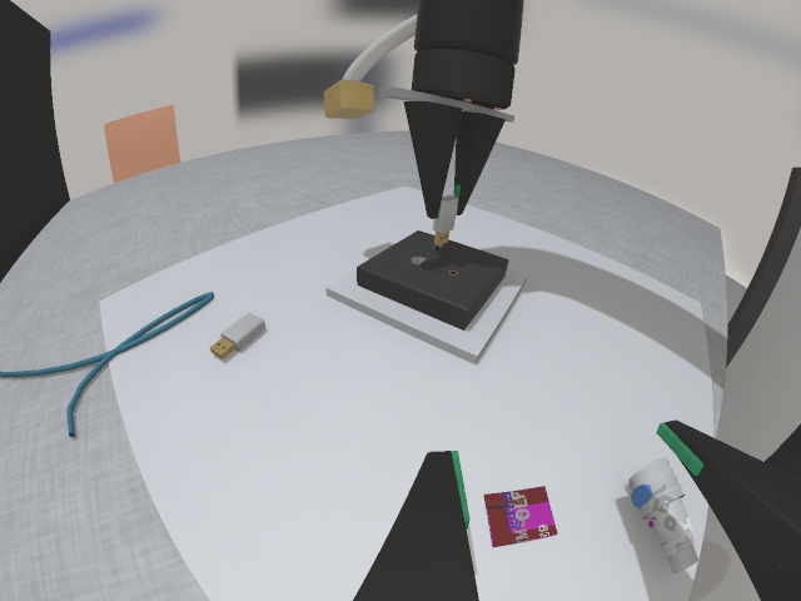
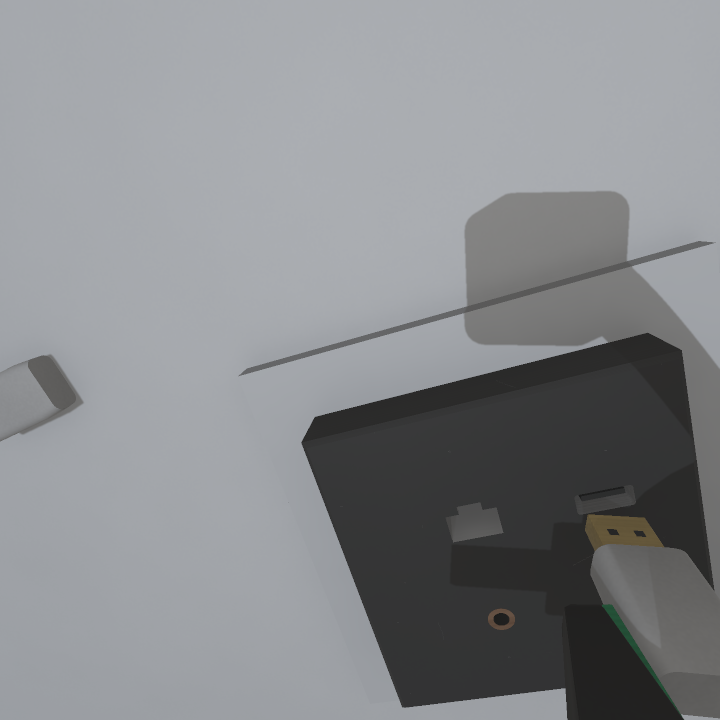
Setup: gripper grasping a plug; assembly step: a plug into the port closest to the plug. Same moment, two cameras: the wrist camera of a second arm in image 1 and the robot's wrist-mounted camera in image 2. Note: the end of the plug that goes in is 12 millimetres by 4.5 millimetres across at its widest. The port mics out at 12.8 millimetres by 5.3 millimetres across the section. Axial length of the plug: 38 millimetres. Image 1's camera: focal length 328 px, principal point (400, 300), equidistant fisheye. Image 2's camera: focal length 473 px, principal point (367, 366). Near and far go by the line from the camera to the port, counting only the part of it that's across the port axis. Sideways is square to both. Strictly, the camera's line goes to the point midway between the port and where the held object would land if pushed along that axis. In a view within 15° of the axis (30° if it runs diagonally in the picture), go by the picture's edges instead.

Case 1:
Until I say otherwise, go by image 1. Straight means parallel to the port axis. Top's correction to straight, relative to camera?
2° away from the camera.
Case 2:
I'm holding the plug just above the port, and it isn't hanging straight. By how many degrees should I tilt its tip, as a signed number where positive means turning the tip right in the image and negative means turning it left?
2°
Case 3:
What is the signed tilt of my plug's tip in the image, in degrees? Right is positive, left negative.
-2°
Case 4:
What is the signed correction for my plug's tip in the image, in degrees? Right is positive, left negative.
2°
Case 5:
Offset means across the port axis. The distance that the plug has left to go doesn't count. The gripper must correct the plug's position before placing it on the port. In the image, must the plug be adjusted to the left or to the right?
To the left
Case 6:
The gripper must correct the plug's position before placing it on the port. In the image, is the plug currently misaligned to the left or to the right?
To the right
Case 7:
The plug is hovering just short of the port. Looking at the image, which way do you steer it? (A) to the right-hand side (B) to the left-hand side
B
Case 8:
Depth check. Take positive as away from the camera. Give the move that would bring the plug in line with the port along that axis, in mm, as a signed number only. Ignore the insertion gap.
+1.4
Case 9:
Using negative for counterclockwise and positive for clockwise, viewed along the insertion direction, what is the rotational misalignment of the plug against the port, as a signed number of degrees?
+17°
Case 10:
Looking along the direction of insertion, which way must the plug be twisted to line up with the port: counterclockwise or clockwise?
counterclockwise
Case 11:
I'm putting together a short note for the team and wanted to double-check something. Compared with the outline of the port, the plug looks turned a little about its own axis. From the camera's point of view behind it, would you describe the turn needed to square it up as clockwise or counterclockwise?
Counterclockwise
